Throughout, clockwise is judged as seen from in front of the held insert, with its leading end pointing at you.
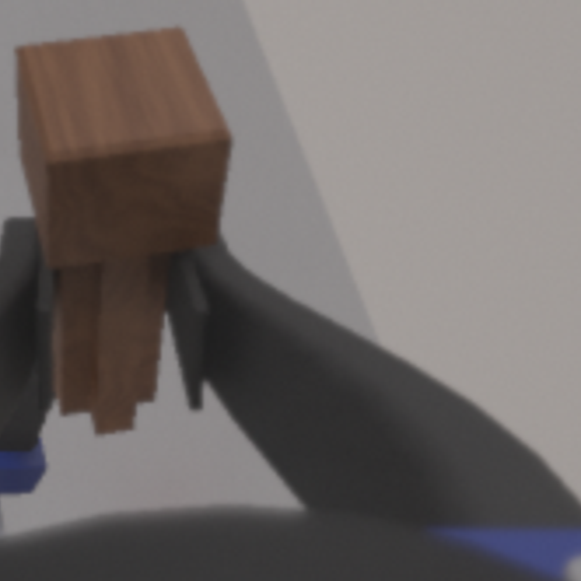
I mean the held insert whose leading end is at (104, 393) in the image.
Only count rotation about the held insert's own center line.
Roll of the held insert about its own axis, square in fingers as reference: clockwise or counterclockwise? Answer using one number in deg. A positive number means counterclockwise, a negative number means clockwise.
-11
